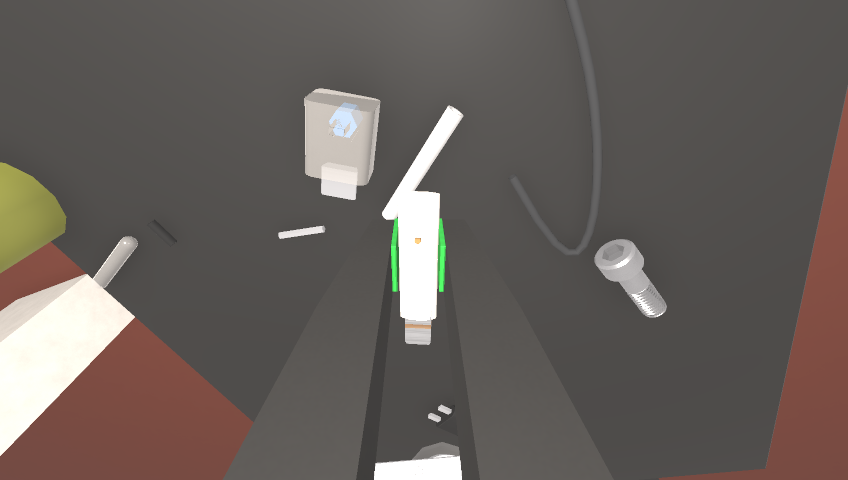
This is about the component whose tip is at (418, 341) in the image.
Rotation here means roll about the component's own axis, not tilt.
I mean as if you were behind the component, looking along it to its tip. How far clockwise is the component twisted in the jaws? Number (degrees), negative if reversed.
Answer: 4
